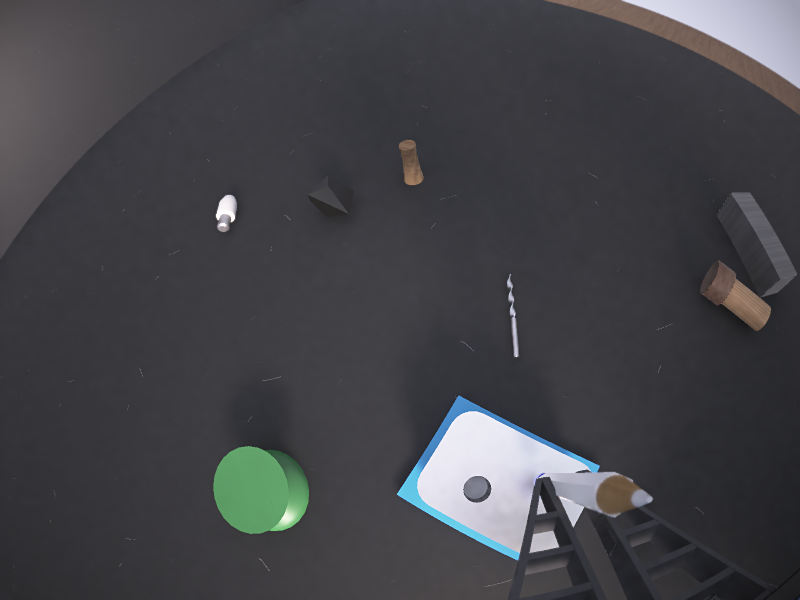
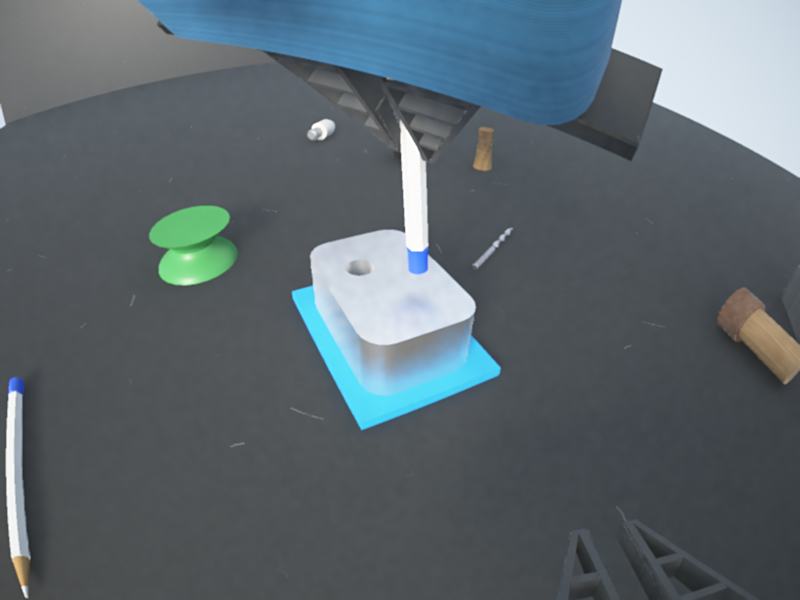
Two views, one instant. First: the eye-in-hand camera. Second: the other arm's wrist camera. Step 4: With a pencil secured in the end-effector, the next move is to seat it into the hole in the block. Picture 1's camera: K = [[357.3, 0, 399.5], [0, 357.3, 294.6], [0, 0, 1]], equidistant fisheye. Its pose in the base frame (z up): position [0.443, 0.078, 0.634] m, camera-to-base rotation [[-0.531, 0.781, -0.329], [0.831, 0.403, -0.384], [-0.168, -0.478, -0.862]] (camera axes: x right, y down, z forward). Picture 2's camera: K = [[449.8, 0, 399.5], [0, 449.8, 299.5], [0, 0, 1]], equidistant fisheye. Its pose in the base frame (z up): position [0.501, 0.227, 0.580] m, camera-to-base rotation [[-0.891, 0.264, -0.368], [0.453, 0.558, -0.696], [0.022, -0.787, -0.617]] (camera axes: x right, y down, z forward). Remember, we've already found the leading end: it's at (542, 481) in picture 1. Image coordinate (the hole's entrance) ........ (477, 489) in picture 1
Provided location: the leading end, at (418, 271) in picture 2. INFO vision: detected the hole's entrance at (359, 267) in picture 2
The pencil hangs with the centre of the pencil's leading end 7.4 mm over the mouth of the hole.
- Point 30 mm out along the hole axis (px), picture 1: (480, 492)
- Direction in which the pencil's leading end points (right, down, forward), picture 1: [0.25, 0.47, 0.85]
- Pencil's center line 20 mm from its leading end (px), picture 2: (416, 222)
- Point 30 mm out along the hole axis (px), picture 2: (357, 200)
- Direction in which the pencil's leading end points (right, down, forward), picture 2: [0.05, 0.81, 0.58]
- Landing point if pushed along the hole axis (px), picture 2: (417, 287)
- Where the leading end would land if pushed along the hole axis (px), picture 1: (538, 481)
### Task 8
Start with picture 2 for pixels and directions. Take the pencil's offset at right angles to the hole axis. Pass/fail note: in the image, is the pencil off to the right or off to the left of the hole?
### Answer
Off to the right
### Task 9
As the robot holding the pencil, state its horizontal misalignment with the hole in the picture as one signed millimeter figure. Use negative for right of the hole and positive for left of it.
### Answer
-23 mm
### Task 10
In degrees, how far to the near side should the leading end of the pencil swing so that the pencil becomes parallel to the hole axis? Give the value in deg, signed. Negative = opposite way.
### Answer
-2
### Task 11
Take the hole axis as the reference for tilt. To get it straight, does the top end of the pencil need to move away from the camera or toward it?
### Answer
Toward
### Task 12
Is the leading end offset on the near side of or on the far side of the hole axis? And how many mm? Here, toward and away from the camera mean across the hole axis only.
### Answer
Near side, 13 mm
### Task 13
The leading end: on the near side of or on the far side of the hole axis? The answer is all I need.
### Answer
Near side
